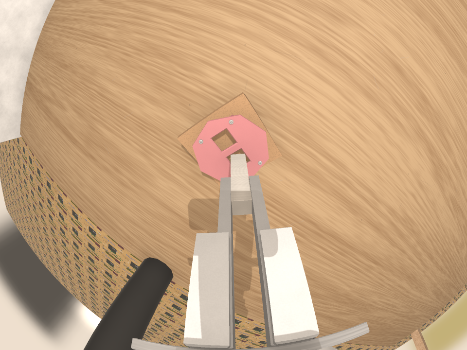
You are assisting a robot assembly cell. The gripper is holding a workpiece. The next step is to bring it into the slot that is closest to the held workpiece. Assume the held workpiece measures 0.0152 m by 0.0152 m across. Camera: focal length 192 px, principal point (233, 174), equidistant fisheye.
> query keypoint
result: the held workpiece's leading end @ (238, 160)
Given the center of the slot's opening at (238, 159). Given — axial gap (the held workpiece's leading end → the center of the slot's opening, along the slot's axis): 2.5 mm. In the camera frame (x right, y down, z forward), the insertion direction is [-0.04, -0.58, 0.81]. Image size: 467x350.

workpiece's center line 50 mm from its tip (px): (240, 189)
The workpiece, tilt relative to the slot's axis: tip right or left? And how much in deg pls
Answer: right, 1 degree
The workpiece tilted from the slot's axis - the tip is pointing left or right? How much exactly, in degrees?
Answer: right, 1 degree
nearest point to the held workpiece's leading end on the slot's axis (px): (238, 160)
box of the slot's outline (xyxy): [226, 149, 250, 169]
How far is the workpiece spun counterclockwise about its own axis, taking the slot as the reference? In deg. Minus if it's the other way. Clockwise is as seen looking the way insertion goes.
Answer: -30
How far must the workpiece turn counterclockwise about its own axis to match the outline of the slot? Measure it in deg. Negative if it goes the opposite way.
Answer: 30
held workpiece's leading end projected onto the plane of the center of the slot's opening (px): (238, 159)
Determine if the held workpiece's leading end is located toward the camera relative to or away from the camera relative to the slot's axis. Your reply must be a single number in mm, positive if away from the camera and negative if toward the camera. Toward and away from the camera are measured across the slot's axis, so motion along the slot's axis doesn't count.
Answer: -0.9
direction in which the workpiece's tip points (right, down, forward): [-0.02, -0.55, 0.83]
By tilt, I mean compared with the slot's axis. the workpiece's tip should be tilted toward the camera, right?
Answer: yes
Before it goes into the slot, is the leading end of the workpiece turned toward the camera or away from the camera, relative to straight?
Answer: away
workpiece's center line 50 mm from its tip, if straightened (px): (241, 190)
